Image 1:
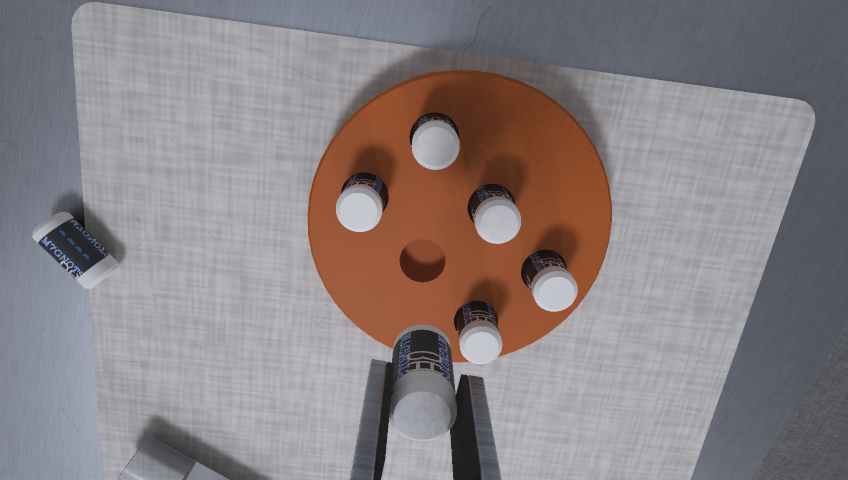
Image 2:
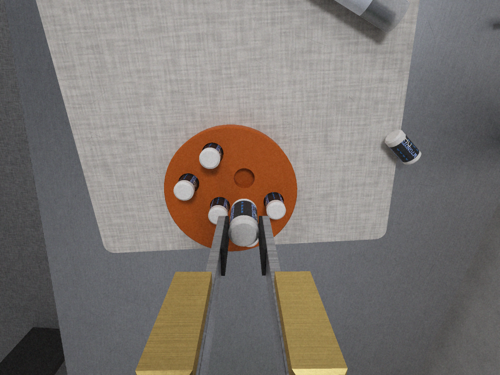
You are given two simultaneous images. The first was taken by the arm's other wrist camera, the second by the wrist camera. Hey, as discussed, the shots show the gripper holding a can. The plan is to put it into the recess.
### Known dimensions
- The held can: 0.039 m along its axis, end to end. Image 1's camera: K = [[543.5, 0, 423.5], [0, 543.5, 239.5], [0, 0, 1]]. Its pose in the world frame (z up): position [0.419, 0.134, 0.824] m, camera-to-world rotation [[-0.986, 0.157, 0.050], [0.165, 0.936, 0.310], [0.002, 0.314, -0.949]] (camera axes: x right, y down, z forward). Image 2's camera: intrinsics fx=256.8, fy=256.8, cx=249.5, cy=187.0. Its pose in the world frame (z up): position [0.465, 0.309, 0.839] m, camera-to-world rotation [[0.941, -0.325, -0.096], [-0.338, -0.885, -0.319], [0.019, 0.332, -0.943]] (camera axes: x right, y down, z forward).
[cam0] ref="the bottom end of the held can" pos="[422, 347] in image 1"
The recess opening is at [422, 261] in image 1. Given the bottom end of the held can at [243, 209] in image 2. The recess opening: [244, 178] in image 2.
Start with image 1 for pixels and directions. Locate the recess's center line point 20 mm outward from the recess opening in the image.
[422, 275]
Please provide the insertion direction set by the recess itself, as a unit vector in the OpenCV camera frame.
[0.00, -0.31, 0.95]
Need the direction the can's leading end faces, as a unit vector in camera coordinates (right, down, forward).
[0.00, -0.31, 0.95]
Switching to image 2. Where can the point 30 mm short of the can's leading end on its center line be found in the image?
[243, 227]
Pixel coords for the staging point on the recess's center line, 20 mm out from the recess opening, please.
[244, 184]
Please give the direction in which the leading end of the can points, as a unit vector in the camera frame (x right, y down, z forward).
[-0.02, -0.34, 0.94]
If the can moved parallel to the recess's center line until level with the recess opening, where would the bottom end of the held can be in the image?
[244, 177]
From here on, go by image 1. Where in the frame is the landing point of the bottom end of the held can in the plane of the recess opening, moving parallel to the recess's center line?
[422, 262]
